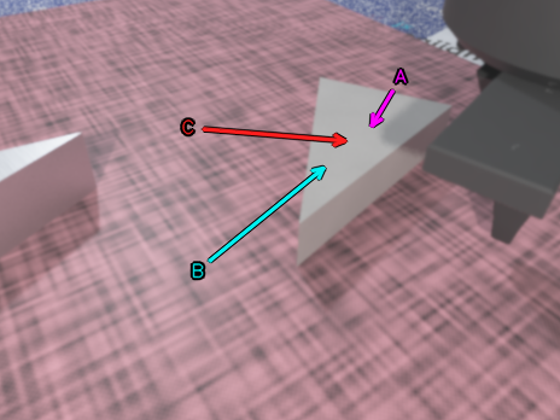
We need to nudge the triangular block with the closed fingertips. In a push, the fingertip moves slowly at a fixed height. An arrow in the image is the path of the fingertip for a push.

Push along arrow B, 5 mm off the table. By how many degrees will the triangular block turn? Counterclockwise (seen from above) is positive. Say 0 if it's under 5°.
13
